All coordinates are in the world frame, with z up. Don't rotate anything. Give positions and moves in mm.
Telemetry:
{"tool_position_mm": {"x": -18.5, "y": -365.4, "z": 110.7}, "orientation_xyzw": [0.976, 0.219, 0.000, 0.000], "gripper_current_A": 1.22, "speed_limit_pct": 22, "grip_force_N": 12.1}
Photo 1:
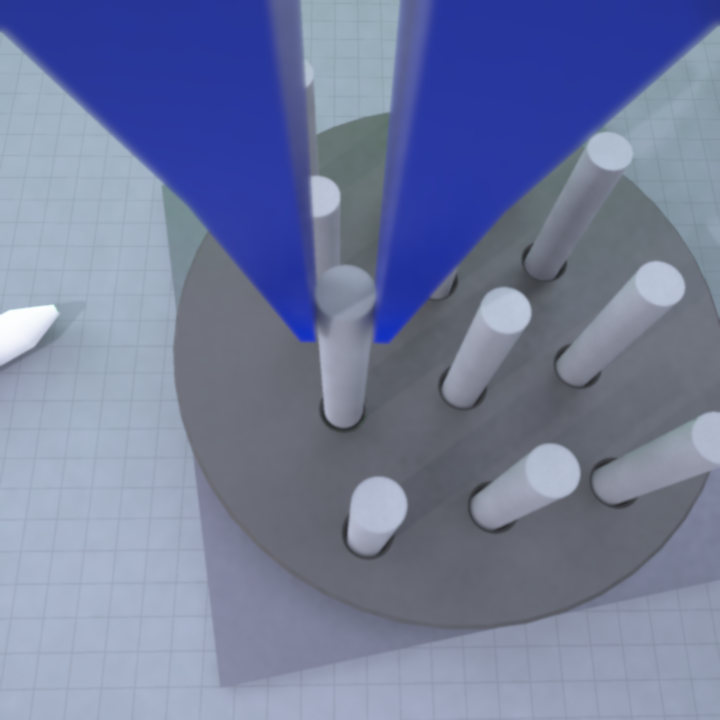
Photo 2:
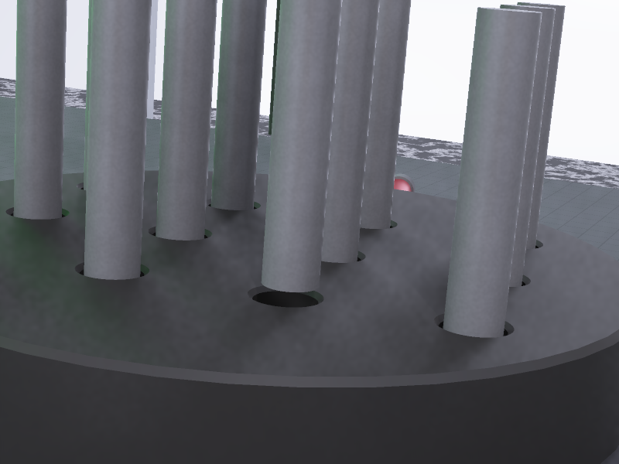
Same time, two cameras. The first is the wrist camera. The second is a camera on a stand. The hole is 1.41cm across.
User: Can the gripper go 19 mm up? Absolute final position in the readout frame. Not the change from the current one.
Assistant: {"x": -18.5, "y": -365.4, "z": 129.7}
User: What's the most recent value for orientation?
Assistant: [0.976, 0.219, 0.000, 0.000]
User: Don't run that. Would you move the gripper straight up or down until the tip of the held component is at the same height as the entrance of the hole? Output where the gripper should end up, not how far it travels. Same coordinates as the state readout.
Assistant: {"x": -18.5, "y": -365.4, "z": 107.9}
